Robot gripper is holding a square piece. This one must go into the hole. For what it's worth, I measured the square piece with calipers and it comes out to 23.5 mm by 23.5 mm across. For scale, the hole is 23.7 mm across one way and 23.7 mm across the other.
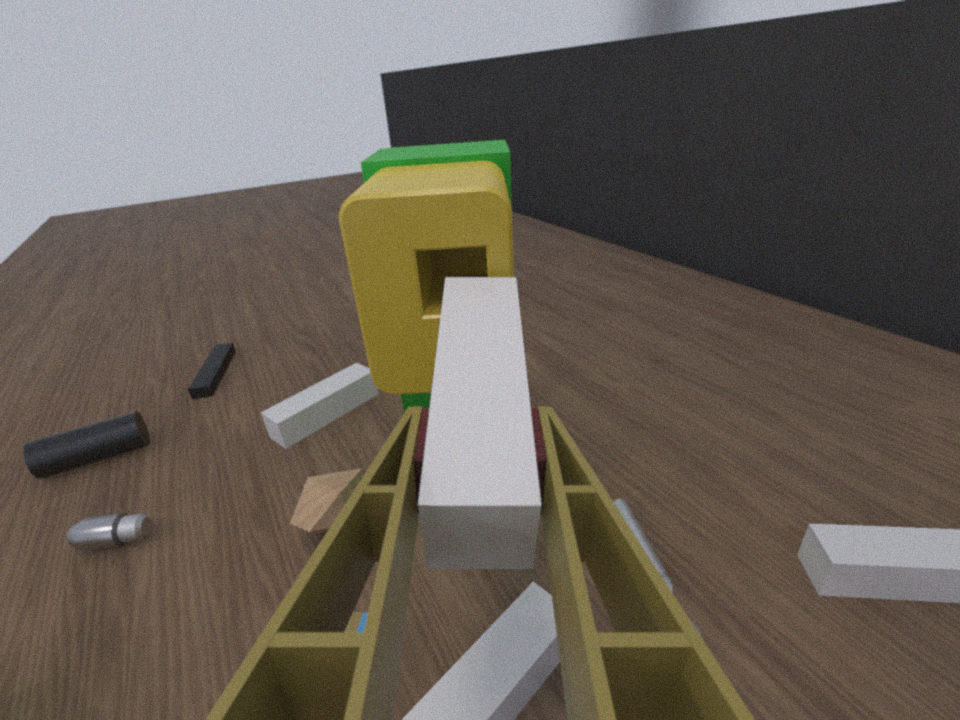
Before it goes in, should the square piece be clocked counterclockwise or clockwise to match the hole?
counterclockwise
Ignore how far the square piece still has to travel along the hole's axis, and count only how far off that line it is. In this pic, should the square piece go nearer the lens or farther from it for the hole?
Nearer
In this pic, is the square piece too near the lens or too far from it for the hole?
Too far
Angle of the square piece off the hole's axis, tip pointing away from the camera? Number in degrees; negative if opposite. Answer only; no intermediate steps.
-8.7
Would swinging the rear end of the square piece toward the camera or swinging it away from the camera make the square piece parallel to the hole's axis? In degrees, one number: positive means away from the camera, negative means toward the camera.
-8.7
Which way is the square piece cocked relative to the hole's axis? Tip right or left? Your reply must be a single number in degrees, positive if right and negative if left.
-0.4
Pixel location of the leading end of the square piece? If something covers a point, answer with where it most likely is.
(480, 307)
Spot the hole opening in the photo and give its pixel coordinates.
(453, 283)
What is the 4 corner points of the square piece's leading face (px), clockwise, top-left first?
(445, 277), (516, 277), (513, 335), (448, 335)
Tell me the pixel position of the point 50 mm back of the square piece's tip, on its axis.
(480, 407)
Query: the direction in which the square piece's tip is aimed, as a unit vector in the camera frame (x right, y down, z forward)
[0.00, -0.62, 0.78]
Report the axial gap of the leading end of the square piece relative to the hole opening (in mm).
2.0 mm
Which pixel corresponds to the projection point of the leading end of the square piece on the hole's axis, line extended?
(453, 285)
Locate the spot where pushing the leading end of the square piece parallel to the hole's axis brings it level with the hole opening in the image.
(480, 305)
